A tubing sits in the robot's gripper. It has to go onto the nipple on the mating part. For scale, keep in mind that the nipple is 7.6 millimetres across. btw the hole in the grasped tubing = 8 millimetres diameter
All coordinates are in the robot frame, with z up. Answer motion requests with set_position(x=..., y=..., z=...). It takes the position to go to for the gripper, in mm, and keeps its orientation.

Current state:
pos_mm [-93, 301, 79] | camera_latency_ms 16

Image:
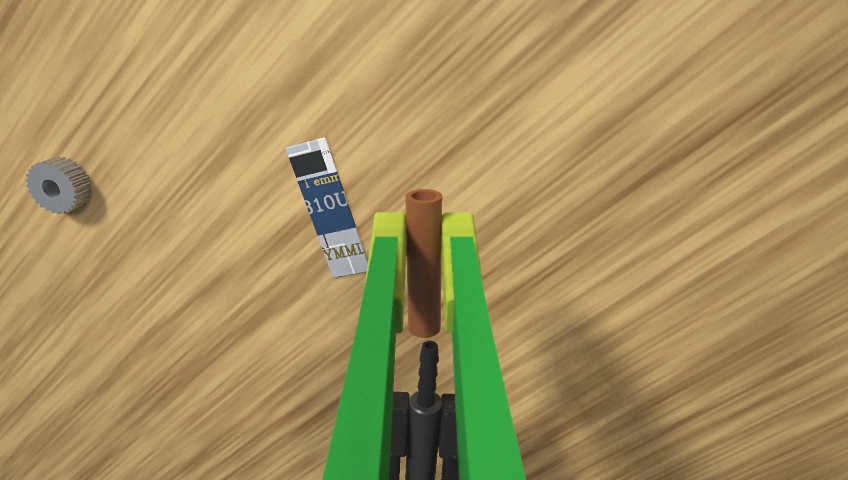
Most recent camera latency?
16 ms
